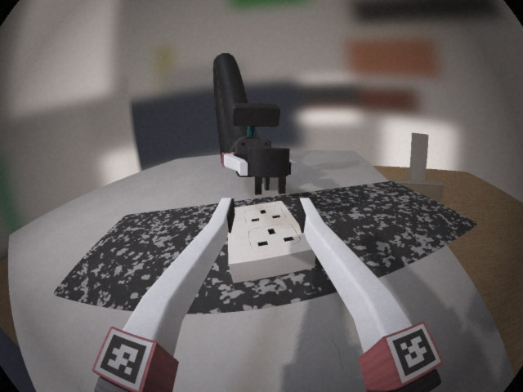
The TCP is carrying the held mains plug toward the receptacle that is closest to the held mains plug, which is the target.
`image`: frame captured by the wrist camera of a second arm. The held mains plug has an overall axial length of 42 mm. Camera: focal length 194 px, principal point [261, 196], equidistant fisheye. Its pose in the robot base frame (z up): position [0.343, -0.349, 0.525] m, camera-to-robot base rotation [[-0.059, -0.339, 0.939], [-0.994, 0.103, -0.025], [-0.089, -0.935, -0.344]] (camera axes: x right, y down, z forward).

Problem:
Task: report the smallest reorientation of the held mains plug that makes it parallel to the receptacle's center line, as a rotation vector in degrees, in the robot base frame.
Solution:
[-6, -4, 0]
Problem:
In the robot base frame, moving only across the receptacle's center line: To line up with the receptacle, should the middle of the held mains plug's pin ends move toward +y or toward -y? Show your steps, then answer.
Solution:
Move to the right ≈ -5.9 mm, along [-0.05, -1.00, 0.00]
Move further from the camera ≈ 11.3 mm, along [1.00, -0.05, 0.00]
y: -5.9 × -1.0 + 11.3 × -0.05 = 5.3 mm
Answer: +y
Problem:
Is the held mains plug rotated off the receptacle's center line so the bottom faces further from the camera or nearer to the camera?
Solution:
nearer
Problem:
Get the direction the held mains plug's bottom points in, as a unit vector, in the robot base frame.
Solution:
[-0.07, 0.10, -0.99]
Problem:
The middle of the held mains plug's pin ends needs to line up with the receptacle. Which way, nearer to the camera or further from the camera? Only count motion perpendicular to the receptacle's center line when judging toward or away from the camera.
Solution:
further
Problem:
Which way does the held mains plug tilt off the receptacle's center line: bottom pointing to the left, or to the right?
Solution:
left
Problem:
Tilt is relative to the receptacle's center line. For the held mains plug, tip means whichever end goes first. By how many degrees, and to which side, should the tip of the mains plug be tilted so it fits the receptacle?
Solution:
6° to the right
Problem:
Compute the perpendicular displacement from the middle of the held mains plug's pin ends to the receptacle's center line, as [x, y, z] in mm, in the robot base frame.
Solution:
[11.6, 5.3, 0.0]
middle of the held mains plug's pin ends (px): [268, 191]
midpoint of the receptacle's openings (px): [264, 214]
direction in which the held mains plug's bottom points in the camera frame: [-0.01, 0.96, 0.27]
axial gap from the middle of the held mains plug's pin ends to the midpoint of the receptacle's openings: 29.6 mm
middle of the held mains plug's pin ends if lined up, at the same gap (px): [261, 188]
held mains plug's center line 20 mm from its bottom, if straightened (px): [266, 171]
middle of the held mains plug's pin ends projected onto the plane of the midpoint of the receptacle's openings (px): [270, 218]
